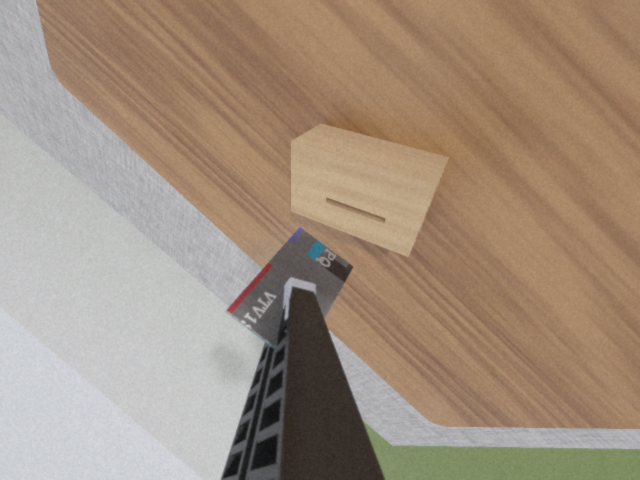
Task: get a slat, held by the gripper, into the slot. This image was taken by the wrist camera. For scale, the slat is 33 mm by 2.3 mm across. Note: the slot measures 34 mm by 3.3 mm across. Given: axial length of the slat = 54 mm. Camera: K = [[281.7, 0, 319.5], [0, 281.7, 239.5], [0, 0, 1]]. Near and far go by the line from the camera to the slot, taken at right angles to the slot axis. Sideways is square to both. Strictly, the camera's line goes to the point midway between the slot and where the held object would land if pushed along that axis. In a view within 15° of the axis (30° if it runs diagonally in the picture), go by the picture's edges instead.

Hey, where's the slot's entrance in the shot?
[354, 210]
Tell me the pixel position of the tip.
[325, 247]
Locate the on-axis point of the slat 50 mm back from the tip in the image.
[268, 328]
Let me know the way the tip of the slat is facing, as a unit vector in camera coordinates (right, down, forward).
[0.45, -0.59, 0.67]
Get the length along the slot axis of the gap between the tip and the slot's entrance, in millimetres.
24.3 mm
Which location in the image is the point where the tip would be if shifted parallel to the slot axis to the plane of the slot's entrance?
[346, 222]
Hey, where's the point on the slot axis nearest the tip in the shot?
[334, 235]
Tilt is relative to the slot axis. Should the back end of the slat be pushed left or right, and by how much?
Left, 2°
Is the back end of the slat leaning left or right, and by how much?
Right, 2°
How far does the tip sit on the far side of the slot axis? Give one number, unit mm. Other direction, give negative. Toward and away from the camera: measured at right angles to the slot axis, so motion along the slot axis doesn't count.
10.3
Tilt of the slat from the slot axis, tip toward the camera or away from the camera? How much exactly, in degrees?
toward, 1 deg
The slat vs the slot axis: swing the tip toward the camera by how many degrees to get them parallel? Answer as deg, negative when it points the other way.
-1
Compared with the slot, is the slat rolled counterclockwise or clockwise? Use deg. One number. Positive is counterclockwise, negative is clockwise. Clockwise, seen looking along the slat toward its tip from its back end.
-22
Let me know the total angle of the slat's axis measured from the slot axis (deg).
3 deg
